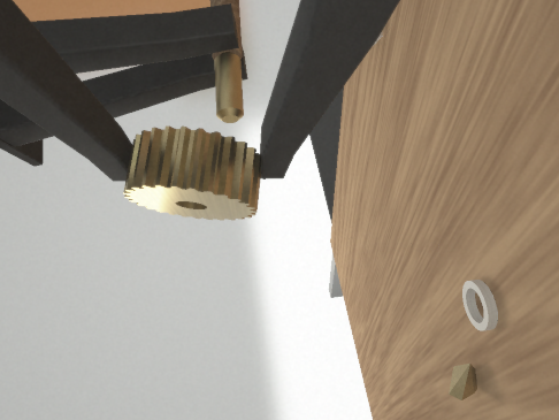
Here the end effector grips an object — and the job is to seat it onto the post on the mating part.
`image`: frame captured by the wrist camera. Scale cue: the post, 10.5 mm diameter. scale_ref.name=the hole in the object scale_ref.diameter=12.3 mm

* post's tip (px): (230, 119)
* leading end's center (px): (199, 153)
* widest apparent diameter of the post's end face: 17 px
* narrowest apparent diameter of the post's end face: 8 px
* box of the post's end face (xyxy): [221, 115, 238, 123]
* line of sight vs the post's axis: 62°
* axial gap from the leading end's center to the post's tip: 9.2 mm
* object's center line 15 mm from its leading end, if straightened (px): (199, 189)
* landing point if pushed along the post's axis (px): (198, 132)

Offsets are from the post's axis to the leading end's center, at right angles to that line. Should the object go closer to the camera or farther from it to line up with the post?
Closer

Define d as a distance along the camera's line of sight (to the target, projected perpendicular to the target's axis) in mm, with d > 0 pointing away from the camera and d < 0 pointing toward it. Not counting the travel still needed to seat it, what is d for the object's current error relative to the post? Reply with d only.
10.8

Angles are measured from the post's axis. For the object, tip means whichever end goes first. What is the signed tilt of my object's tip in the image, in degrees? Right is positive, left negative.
9°

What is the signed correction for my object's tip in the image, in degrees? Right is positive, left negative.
-9°

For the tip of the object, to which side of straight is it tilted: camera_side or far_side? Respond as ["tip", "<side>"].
["tip", "camera_side"]
